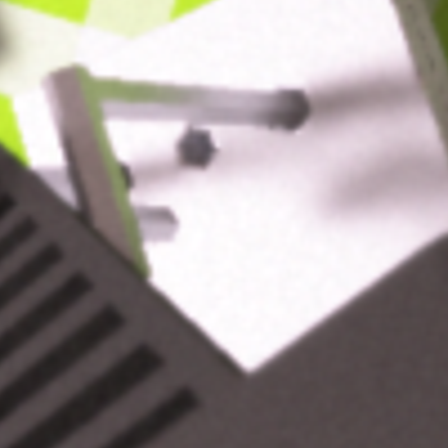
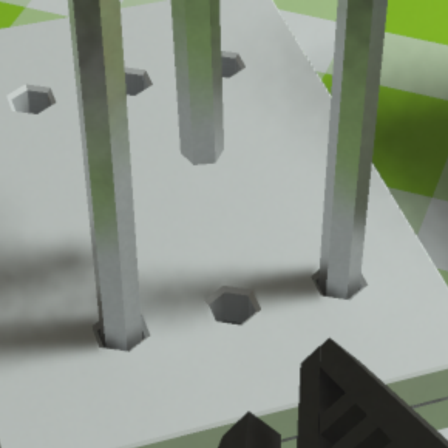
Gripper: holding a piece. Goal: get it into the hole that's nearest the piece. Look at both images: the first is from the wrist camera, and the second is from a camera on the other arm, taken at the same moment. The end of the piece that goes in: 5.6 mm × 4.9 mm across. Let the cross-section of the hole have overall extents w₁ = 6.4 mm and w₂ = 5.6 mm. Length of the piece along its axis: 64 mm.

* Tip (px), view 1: (164, 226)
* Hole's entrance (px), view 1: (195, 146)
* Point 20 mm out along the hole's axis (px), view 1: (124, 146)
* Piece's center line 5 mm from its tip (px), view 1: (146, 225)
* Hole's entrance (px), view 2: (232, 305)
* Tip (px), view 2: (202, 152)
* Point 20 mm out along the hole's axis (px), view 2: (232, 188)
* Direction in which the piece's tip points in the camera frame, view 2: [-0.02, 0.60, 0.80]
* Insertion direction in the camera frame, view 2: [-0.03, 0.66, 0.75]
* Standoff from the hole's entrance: 16.5 mm
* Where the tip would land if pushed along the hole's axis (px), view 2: (204, 247)
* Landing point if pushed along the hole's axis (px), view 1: (221, 221)

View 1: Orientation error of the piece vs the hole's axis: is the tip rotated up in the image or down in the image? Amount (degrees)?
Down, 5°

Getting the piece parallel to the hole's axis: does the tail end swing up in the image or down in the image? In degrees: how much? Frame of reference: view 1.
Down, 5°

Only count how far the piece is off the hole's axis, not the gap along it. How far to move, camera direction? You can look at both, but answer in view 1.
3.7 mm away from the camera.

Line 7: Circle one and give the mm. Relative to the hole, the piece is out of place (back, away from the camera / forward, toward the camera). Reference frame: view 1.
Forward, toward the camera, 3.7 mm

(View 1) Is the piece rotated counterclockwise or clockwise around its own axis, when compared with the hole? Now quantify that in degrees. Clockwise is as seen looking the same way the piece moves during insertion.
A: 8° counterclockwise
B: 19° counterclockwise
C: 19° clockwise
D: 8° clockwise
B

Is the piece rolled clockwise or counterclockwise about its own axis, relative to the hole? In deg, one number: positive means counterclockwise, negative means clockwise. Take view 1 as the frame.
+19

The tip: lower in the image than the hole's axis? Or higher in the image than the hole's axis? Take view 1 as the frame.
Lower

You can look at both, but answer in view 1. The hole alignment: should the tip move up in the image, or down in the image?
Up

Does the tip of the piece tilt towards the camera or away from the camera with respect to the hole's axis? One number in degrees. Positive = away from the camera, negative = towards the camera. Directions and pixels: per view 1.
+1

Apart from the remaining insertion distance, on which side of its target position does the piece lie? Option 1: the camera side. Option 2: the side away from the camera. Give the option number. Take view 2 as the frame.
2

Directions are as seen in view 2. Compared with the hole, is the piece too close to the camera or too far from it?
Too far

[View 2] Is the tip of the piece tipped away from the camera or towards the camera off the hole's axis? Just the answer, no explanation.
Away

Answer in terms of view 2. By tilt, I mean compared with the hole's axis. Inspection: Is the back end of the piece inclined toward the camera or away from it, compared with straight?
The back end is inclined 5° toward the camera.
